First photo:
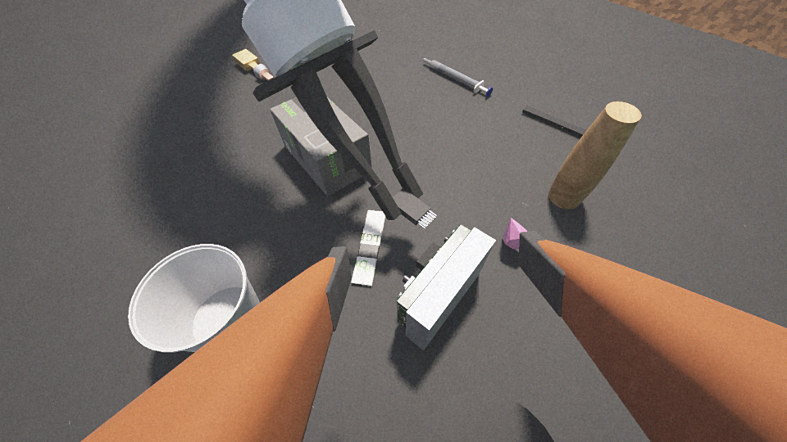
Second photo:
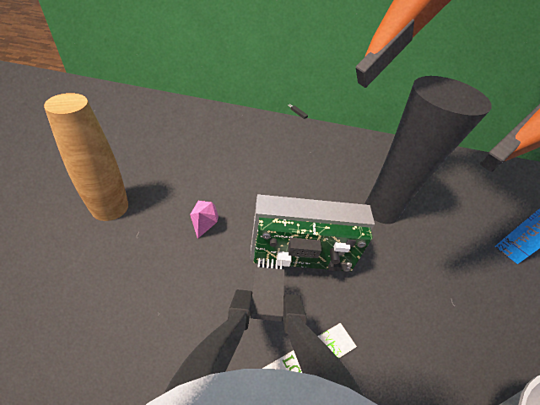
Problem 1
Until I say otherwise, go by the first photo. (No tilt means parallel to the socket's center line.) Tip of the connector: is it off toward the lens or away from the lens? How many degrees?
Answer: Away from the lens, 2°
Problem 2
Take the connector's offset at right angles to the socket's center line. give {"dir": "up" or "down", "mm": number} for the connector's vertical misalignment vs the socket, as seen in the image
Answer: {"dir": "up", "mm": 22}
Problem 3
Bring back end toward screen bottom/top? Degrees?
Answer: Toward screen bottom, 4°
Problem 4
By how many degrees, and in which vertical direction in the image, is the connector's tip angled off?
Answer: 4° down
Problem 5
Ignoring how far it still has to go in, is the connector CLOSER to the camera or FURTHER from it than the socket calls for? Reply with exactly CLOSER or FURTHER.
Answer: FURTHER
